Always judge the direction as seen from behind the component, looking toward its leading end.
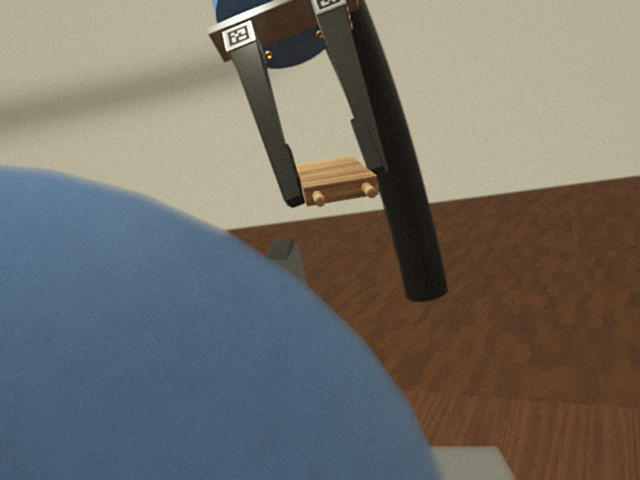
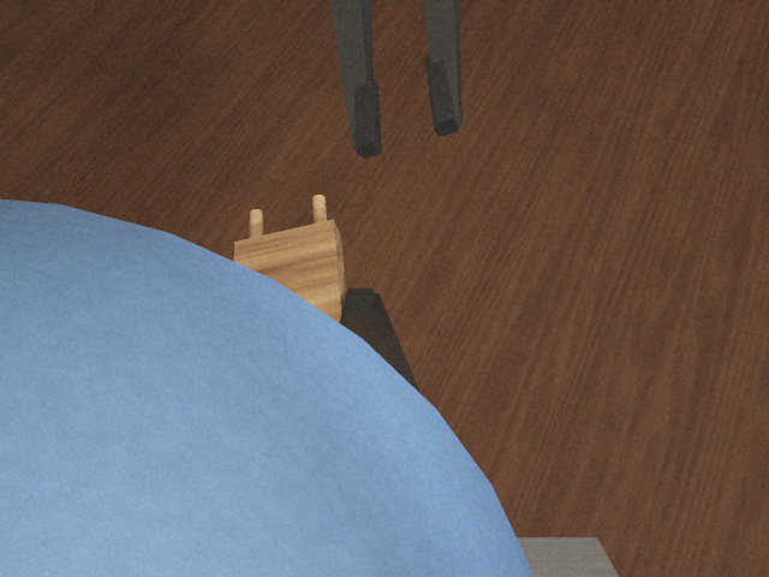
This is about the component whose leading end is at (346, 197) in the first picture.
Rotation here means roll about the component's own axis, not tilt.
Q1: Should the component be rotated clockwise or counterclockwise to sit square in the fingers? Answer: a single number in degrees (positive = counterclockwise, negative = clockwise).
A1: -12
